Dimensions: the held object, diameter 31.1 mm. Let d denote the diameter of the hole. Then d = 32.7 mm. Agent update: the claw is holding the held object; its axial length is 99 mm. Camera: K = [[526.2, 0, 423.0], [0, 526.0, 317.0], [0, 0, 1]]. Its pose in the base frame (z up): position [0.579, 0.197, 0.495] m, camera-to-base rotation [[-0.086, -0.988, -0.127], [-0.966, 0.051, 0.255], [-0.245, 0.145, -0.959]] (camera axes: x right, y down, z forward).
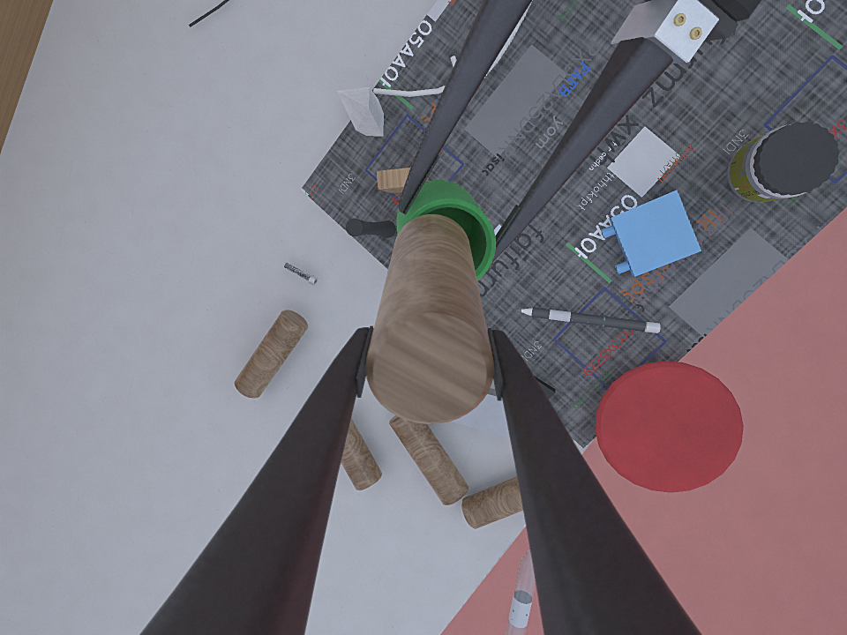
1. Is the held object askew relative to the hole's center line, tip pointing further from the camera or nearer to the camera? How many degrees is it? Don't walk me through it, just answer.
1.9 deg further

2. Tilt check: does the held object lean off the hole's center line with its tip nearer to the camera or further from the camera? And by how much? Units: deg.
1.9 deg further

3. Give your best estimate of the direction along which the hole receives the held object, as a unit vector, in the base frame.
[0.30, 0.28, -0.91]

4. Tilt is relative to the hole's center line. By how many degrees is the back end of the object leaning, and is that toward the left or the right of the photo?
5.1°, toward the left.

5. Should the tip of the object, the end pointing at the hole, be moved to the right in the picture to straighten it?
No

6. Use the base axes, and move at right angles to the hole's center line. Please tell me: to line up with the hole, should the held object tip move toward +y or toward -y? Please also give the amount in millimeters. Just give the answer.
6.4 mm -y

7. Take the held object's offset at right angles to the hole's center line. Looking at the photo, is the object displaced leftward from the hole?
Yes

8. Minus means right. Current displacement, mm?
6.5 mm

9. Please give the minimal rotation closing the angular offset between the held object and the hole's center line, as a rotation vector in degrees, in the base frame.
[5, -1, 1]

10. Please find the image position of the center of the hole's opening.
x=447, y=247

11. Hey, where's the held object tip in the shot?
x=432, y=250

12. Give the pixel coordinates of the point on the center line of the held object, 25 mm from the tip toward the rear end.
x=431, y=271

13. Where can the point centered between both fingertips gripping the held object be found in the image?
x=430, y=335

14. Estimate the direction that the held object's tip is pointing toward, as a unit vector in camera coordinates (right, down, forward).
[0.02, -0.42, 0.91]

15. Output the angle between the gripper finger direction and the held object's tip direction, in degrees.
0.0

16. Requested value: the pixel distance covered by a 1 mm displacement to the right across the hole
2.4

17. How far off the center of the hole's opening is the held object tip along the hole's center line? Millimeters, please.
1.4 mm

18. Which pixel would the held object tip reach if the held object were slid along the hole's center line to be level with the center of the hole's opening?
x=431, y=249
